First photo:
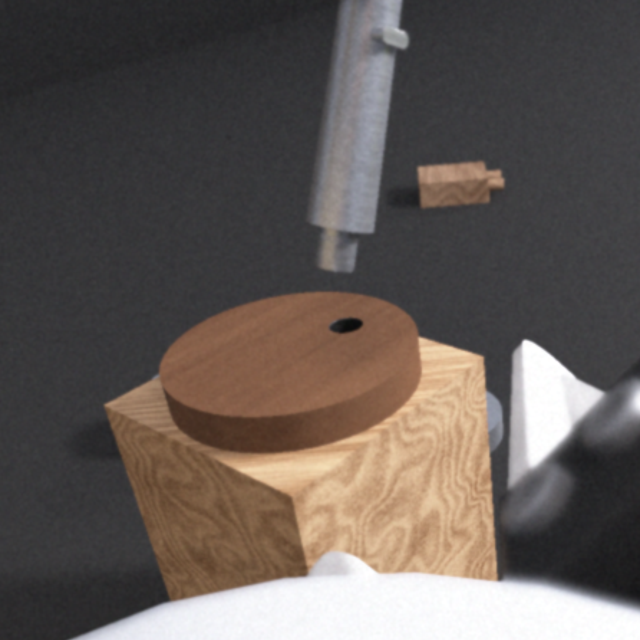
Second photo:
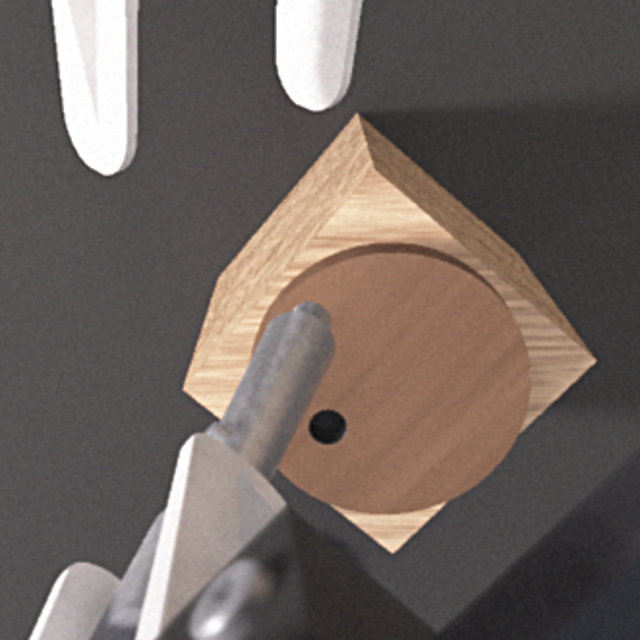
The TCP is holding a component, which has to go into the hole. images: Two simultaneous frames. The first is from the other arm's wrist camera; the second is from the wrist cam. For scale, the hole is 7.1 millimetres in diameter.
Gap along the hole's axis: 2.6 cm
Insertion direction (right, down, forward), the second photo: [0.10, -0.39, 0.92]

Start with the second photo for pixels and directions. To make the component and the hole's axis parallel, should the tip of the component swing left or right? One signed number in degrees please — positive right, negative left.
-15
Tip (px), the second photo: (312, 318)
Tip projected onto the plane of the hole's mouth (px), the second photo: (312, 276)
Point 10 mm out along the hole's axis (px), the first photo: (339, 282)

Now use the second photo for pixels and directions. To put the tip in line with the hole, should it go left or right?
Right

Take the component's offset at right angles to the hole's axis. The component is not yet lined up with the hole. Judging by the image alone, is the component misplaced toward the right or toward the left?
Toward the left
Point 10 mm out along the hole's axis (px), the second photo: (328, 448)
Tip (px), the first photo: (334, 268)

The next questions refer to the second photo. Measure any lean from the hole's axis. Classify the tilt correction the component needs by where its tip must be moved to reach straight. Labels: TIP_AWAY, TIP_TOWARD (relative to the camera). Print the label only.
TIP_AWAY

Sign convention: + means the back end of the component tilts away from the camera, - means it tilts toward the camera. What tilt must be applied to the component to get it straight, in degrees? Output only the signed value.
-15
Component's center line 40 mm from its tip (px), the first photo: (368, 17)
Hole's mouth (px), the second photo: (327, 427)
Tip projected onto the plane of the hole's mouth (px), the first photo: (354, 396)
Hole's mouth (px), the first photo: (346, 325)

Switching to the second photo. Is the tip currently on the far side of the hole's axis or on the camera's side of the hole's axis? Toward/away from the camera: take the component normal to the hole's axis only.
Camera's side

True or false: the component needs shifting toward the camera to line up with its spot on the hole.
False
